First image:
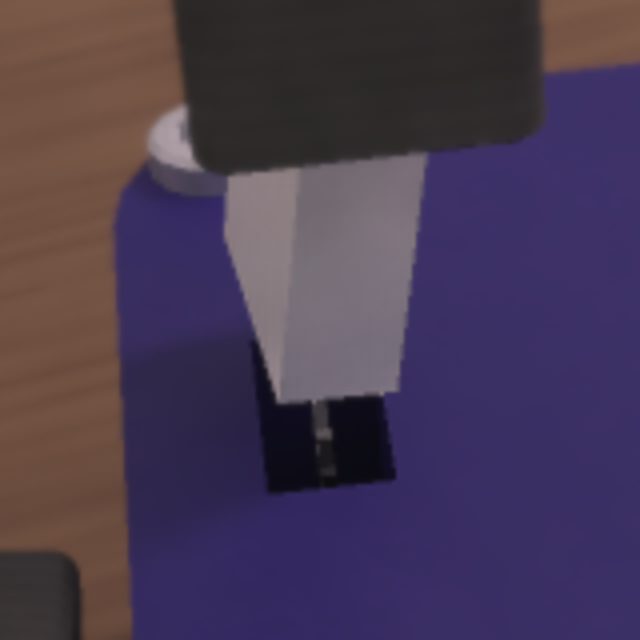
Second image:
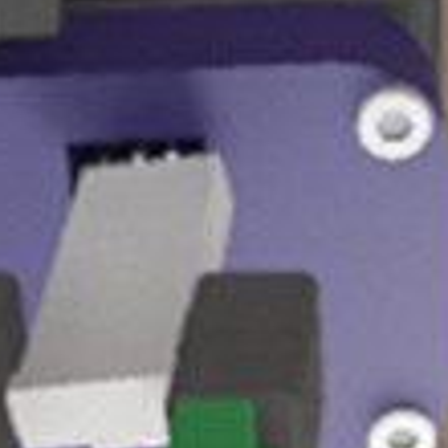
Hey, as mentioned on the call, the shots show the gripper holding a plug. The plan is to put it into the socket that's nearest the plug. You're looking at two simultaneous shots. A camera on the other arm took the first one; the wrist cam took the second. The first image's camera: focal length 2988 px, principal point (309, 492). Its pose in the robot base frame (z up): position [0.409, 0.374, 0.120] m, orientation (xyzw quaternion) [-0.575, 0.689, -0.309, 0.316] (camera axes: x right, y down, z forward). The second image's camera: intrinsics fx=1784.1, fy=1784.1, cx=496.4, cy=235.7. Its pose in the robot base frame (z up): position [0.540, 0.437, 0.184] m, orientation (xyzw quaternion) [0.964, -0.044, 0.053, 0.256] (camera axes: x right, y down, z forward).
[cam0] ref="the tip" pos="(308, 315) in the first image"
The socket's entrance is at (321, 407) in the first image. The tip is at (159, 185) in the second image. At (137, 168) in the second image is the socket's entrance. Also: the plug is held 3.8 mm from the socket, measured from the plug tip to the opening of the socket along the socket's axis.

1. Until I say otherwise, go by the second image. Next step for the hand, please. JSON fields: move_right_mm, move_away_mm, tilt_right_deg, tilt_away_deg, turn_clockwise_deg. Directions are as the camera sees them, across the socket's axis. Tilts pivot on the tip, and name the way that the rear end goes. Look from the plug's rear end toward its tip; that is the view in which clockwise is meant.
{"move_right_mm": -2.0, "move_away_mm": 0.5, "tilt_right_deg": 6, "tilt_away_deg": -9, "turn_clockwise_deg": 8}

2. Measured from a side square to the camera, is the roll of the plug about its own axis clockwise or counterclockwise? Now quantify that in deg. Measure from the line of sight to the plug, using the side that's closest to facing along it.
counterclockwise, 26°

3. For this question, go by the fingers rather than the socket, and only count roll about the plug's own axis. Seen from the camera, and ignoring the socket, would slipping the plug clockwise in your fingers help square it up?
Yes

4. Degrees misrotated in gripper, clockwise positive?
-8°

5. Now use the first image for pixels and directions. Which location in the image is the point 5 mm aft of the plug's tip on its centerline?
(315, 232)

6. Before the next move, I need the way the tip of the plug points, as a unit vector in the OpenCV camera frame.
[-0.07, 0.71, 0.70]

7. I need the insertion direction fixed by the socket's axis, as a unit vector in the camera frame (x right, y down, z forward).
[0.08, 0.79, 0.61]

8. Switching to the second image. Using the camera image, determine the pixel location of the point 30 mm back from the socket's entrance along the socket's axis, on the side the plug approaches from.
(118, 350)

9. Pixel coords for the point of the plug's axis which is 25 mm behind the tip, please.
(110, 376)

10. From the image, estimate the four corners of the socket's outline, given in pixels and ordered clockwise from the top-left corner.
(63, 142), (205, 135), (210, 193), (71, 200)

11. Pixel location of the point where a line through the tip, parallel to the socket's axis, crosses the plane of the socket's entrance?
(161, 165)

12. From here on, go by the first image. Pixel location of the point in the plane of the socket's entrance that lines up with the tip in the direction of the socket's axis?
(314, 382)

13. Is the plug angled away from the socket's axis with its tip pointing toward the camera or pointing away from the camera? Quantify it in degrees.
away, 7°

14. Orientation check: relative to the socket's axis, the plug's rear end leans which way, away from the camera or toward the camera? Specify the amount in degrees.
toward, 7°
